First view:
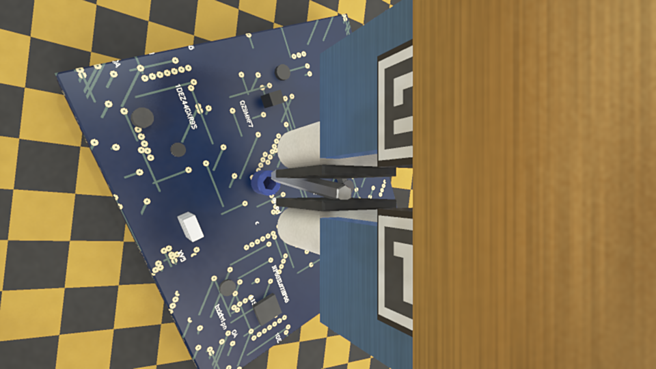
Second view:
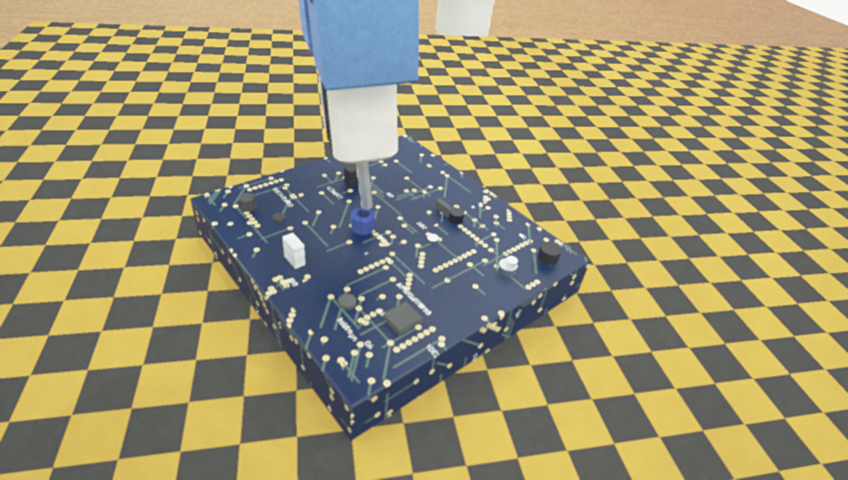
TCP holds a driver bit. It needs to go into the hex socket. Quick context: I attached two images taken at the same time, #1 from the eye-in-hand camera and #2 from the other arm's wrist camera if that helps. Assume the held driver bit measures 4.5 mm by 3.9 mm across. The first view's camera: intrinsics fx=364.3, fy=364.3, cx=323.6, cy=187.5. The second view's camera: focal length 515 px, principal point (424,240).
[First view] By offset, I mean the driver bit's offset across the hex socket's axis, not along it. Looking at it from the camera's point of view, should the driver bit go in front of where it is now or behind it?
front

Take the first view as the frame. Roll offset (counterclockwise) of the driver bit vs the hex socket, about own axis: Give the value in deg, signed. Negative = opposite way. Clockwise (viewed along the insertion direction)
-23

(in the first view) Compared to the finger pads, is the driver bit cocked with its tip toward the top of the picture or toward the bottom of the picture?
Up

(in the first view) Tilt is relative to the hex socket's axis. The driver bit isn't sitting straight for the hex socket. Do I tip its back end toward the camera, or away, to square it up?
Away

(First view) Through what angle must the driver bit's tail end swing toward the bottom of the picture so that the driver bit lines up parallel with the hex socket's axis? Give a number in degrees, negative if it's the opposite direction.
-3

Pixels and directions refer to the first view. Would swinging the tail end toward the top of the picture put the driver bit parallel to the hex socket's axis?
Yes

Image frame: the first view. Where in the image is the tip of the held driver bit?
(276,175)

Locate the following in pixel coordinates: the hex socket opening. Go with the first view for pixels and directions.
(269,183)

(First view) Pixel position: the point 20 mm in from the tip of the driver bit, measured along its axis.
(297,181)

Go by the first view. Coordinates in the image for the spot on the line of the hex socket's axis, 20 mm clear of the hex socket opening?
(297,186)

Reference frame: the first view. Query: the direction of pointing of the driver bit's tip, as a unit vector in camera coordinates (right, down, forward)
[-0.44, -0.12, 0.89]

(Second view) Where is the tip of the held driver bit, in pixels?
(367,206)

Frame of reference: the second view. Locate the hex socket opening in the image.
(363,213)

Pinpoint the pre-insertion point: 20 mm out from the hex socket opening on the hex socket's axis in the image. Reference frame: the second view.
(364,167)

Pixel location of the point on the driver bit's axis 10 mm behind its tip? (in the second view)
(364,185)

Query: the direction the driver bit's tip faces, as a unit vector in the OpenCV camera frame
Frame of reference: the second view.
[0.01, 0.72, 0.69]

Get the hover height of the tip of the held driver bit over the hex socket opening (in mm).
0.9

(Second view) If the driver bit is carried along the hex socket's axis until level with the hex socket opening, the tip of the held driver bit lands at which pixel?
(367,208)

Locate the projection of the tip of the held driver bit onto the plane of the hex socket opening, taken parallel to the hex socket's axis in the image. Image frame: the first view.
(275,175)

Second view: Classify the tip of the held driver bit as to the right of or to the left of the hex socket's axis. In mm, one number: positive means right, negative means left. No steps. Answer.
1.3
